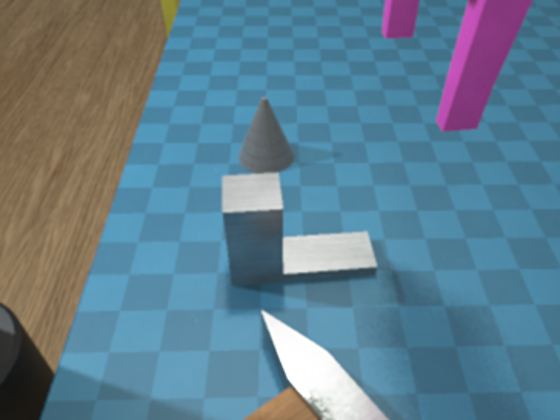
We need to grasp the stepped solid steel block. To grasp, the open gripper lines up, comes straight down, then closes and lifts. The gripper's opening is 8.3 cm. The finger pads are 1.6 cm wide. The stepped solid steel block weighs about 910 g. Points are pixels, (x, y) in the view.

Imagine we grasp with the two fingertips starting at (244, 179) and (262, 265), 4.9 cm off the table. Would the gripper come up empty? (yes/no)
no
